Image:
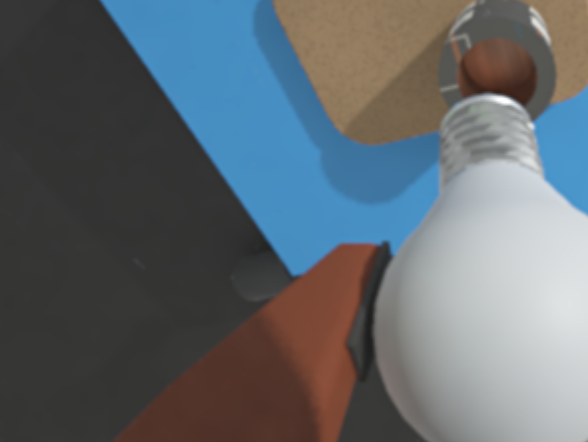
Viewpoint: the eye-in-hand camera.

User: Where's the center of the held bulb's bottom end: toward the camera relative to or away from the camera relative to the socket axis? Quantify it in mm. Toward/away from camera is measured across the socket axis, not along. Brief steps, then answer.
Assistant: Leading end at (485, 131), socket at (497, 79)
Gap along the axis ≈ 27.5 mm
Pushed straight in, it lands at (491, 78)
Its miss has a component of 0.1 px toward the camera
Scale that way ≈ 4.3 px/mm
Offset = 0.1 / 4.3 = 0.0 mm
Answer: 0.0 mm
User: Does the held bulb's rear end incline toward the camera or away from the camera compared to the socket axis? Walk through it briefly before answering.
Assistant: If it were straight, the held bulb would be seen about 26° from end-on
It's seen about 40° from end-on
Its rear end leans 40 - 26 = 14° away from the camera, so its leading end points toward the camera
Answer: away
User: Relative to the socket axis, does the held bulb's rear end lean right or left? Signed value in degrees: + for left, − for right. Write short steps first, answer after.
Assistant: Leading end at (485, 131)
50 mm back along its center line: (522, 427)
If it were straight, that would be at (459, 370)
The difference has a component of 72.4 px right
At about 9.96 px/mm, that's 72.4 / 9.96 = 7.3 mm
Its rear end leans asin(7.3 / 50) = 8° that way, so its leading end points left
Answer: -8
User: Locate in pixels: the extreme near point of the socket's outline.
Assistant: (501, 38)
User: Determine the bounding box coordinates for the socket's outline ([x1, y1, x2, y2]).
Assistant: [457, 38, 537, 116]
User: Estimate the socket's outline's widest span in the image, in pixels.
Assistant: 81 px
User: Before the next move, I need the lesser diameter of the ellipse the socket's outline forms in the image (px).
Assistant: 78 px
